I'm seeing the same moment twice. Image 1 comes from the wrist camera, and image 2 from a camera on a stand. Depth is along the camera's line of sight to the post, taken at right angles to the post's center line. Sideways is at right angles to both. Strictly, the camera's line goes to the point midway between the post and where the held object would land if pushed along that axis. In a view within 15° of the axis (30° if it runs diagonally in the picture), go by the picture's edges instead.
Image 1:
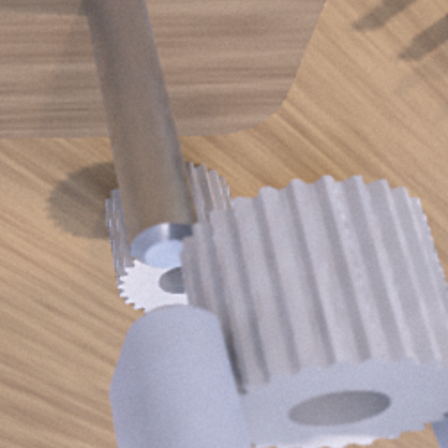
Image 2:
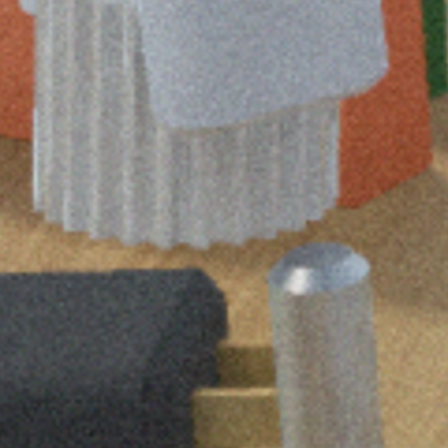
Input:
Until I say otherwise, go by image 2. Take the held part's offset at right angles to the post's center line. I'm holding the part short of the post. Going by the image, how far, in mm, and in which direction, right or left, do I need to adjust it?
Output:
10.6 mm, right
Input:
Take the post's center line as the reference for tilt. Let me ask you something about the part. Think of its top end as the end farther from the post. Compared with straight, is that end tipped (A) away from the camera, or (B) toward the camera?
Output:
A
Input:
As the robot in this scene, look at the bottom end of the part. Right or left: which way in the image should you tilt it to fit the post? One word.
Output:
right
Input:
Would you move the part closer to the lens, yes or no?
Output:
Yes
